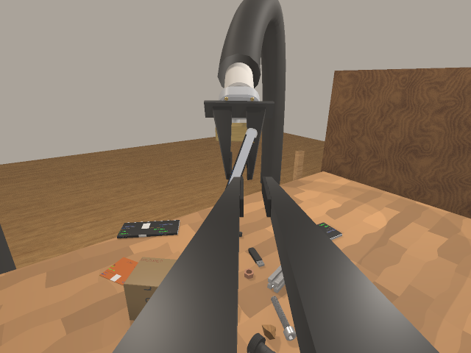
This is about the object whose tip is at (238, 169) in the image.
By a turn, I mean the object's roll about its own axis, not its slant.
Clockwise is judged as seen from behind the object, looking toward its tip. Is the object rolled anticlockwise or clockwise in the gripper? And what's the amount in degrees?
20 degrees anticlockwise
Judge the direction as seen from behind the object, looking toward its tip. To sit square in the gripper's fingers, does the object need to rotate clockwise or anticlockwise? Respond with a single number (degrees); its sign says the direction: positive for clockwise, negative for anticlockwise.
+20
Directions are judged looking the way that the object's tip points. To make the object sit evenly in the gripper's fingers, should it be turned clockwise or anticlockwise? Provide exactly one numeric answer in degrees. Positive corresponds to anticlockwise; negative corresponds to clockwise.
-20
